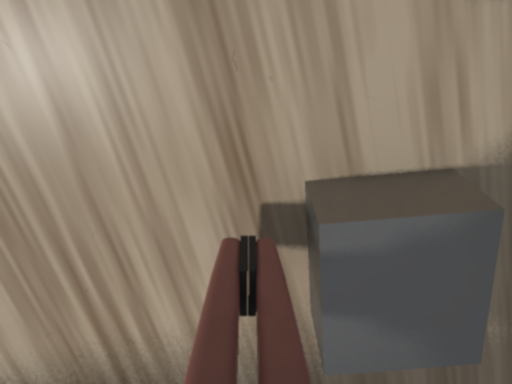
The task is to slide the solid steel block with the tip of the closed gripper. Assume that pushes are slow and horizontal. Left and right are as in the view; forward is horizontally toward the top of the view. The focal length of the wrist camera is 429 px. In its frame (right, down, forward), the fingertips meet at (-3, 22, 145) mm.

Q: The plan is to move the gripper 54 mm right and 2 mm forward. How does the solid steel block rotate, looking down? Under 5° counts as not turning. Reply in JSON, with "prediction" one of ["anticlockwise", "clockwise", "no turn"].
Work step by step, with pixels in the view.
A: The push goes from (248, 256) to (407, 250).
In the view, it goes mostly right.
The center of mass is at (389, 269). Projected to the push's height, it's at (393, 276).
The push's line passes above the center of mass.
Pushing right, above the center of mass, turns it clockwise.
Answer: {"prediction": "clockwise"}
